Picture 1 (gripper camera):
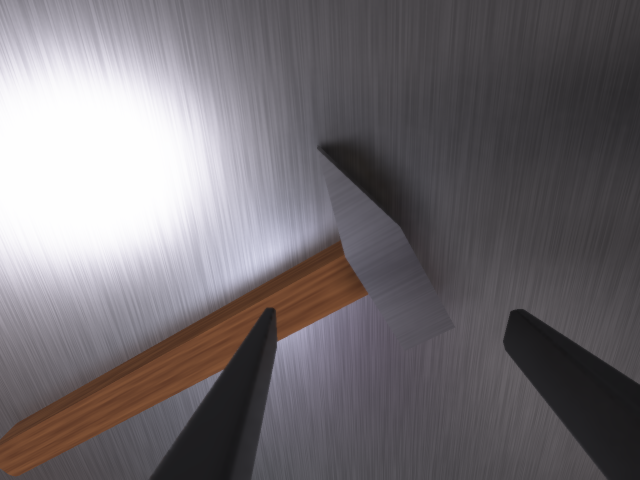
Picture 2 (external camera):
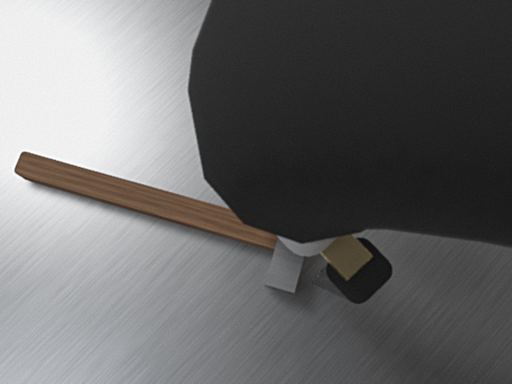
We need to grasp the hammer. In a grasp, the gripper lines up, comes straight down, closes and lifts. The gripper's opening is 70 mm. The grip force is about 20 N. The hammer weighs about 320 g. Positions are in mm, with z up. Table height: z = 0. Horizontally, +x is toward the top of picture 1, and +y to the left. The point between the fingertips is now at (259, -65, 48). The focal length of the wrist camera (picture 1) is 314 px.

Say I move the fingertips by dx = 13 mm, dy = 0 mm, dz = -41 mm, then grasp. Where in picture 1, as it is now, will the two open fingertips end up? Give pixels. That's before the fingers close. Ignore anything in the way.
(287, 238) and (456, 239)

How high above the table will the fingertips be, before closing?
7 mm

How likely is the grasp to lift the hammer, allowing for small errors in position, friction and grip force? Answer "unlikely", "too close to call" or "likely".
likely

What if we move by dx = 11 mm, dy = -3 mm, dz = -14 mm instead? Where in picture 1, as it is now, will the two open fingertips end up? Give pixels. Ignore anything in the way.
(290, 271) and (500, 272)
